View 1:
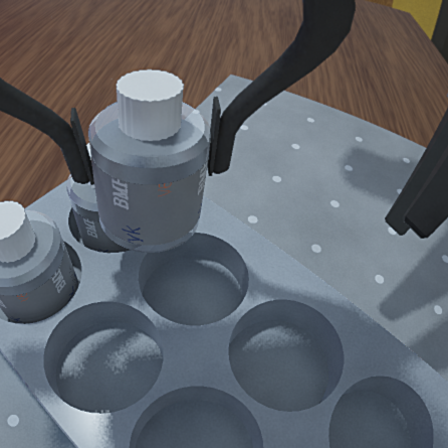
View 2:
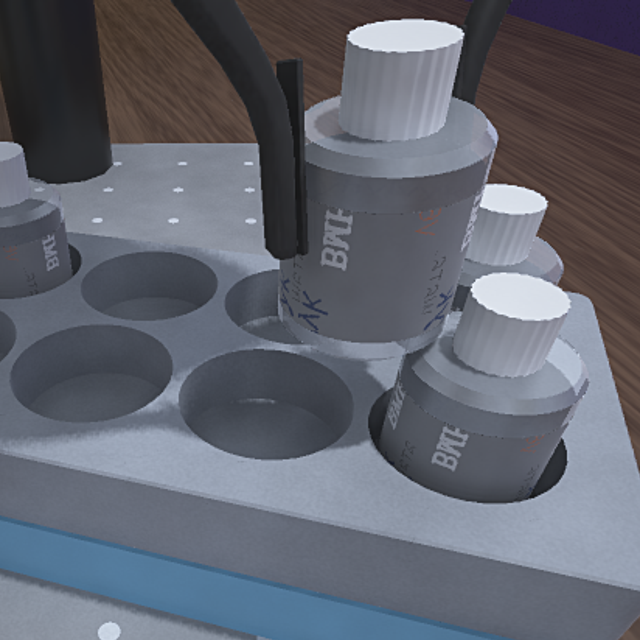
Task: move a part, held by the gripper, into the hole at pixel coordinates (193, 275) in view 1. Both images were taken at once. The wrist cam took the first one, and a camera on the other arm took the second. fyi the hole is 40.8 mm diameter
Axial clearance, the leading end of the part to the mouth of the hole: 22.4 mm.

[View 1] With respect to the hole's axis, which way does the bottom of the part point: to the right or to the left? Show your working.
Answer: Bottom at (149, 216)
30 mm back along its center line: (149, 145)
If it were straight, that would be at (142, 146)
The difference has a component of 7.2 px to the right
At about 3.54 px/mm, that's 7.2 / 3.54 = 2.0 mm
Its rear end leans asin(2.0 / 30) = 4° that way, so its bottom points to the left
Answer: Left

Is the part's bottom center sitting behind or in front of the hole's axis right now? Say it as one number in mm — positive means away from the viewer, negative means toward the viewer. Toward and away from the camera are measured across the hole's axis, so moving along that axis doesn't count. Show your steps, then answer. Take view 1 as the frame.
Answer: View 1: bottom at (149, 216), hole at (193, 275)
View 2: bottom at (359, 316), hole at (265, 399)
Let g be the gap along the axis, d the offset away from view 1's camera, and s the offset to the right in view 1
s ≈ -15.0 mm
In view 1 it looks 18.9 mm out along the axis: 0.55 g + 0.83 d + 0.08 s = 18.9
In view 2 it looks 18.6 mm out along the axis: 0.78 g - 0.49 d - 0.38 s = 18.6
Solving: g = 22.4 mm, d = 9.4 mm
Answer: 9.4
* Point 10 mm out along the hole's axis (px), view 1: (194, 259)
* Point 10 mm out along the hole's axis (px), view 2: (268, 364)
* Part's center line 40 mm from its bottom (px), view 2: (393, 105)
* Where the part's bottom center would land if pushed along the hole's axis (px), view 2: (341, 400)
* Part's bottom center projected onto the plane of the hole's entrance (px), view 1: (153, 255)

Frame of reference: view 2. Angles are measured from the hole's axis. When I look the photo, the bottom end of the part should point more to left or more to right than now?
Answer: left

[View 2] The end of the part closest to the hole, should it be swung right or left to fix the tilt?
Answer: It should be swung left.
